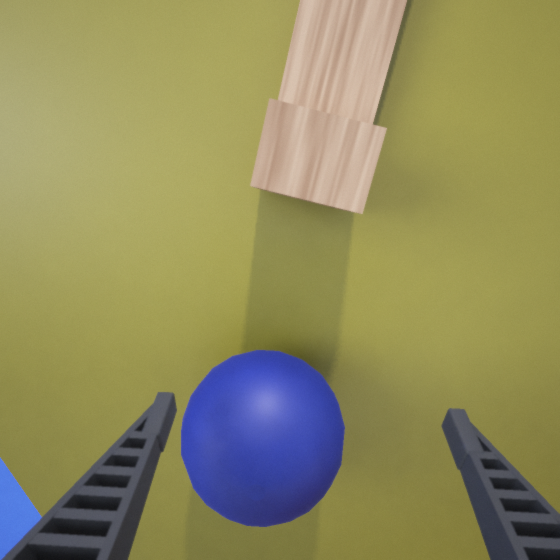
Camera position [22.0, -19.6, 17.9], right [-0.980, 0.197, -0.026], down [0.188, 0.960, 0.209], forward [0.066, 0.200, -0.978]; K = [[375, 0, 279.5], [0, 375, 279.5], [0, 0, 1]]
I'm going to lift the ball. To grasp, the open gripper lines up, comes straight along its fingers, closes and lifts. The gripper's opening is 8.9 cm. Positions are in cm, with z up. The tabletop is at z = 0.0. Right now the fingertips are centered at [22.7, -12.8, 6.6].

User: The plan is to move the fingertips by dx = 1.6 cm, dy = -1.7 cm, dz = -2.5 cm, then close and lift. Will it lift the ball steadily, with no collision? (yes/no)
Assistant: no
